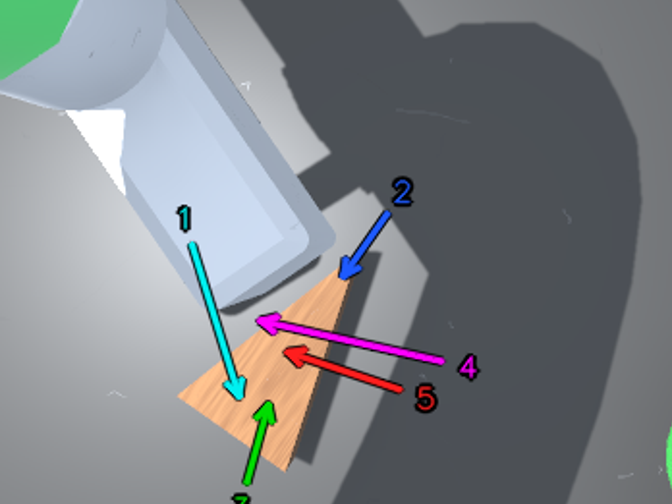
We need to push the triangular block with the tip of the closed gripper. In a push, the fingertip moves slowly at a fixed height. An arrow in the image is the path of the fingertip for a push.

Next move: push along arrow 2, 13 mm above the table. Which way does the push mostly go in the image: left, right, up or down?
down

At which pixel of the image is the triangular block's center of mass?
(278, 368)

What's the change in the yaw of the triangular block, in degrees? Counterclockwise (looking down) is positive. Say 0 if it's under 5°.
0
